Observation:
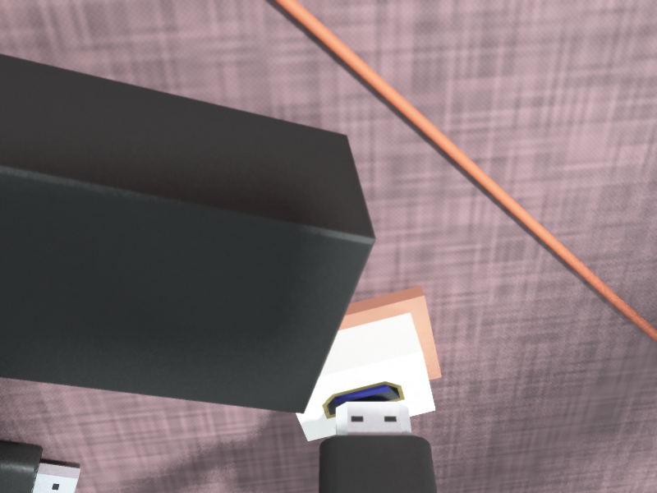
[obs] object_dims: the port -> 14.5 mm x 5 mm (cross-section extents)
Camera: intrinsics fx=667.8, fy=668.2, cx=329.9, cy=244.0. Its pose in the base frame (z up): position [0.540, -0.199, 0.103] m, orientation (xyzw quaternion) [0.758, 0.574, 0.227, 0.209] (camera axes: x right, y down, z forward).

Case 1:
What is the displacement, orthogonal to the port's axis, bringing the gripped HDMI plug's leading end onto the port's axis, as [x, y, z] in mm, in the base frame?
[0.7, -1.6, 0.0]
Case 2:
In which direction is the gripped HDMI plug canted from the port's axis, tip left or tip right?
Right
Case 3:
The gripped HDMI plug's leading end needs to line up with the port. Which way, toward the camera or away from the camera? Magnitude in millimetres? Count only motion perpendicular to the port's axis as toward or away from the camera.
0.8 mm away
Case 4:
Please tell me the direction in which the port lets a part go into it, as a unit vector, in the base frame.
[0.00, 0.00, -1.00]
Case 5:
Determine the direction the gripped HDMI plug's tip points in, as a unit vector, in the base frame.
[-0.01, 0.11, -0.99]
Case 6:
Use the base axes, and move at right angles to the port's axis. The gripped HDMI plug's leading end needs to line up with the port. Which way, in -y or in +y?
-y
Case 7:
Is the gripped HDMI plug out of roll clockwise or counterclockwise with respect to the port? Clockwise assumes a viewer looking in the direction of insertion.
Clockwise
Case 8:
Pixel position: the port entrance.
(362, 398)
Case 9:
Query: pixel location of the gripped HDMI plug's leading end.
(372, 408)
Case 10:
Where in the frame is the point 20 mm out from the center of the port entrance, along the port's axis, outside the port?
(378, 486)
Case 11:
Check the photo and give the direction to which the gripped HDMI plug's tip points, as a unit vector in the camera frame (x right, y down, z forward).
[0.00, -0.61, 0.79]
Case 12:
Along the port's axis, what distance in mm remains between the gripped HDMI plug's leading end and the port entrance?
3.6 mm
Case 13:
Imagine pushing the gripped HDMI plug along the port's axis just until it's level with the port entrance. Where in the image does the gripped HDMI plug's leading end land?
(369, 394)
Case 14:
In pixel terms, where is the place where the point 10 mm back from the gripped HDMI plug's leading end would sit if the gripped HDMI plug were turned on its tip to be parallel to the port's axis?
(380, 451)
